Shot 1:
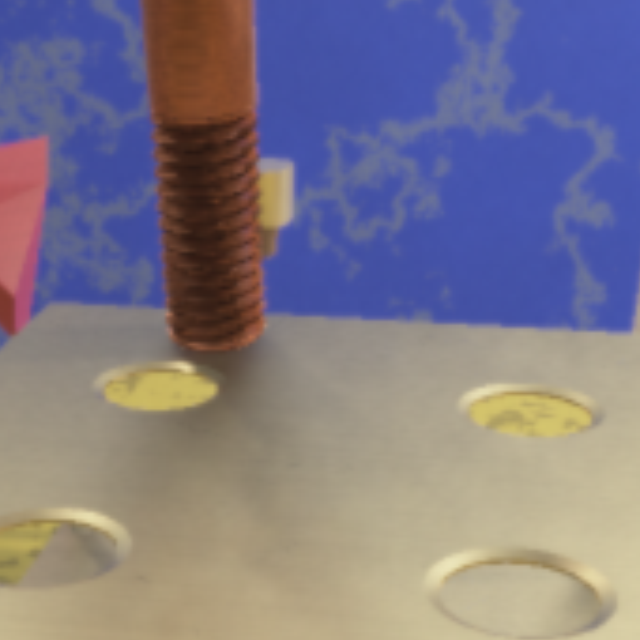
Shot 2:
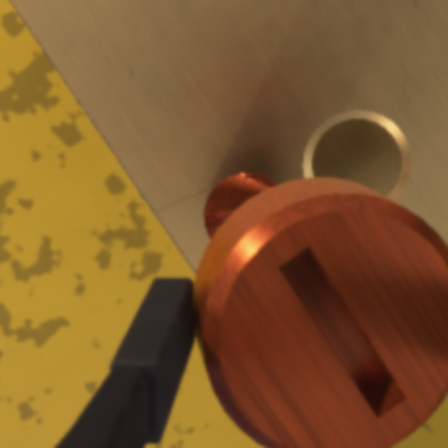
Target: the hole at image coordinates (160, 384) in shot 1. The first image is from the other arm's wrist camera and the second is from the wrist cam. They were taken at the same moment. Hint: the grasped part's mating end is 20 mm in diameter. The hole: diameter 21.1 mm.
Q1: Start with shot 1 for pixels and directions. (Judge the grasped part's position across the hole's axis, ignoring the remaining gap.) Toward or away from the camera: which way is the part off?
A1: Away from the camera
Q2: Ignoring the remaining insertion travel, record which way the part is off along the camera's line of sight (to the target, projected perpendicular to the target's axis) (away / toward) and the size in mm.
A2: Away, 26 mm
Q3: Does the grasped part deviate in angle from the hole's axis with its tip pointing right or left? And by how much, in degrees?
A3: 3° right
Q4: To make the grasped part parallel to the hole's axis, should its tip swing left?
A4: Yes
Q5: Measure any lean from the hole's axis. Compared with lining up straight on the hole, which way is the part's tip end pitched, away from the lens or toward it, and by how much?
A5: Away from the lens, 7°
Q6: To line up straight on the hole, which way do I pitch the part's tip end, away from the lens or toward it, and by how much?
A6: Toward the lens, 7°
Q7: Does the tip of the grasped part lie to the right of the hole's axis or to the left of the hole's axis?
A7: Right
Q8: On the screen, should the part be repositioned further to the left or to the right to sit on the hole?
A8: It should be repositioned further to the left.
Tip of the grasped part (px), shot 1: (216, 331)
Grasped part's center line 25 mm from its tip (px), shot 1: (209, 206)
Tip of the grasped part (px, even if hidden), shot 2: (245, 214)
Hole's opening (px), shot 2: (357, 164)
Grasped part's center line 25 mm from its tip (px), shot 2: (264, 236)
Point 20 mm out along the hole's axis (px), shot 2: (370, 182)
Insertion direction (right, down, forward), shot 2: [-0.11, -0.15, 0.98]
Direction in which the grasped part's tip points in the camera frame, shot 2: [-0.23, -0.08, 0.97]
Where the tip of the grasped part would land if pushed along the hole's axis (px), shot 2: (245, 212)
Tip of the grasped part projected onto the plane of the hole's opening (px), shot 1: (216, 338)
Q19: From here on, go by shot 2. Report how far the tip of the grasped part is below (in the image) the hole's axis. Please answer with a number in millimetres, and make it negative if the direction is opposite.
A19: +11
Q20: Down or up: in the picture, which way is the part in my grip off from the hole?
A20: down
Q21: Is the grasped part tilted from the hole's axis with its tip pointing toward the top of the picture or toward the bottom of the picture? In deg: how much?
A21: 3° down
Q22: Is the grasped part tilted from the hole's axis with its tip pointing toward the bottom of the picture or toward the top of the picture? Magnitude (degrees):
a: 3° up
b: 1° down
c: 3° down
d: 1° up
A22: c
